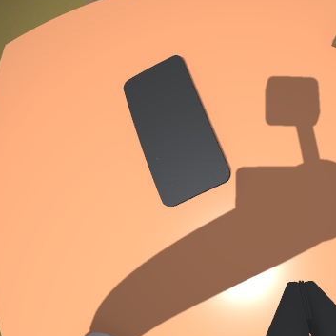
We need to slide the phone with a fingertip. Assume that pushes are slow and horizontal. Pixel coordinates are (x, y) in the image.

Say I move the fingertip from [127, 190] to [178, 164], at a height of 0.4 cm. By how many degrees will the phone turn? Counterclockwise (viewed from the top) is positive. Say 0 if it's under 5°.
20
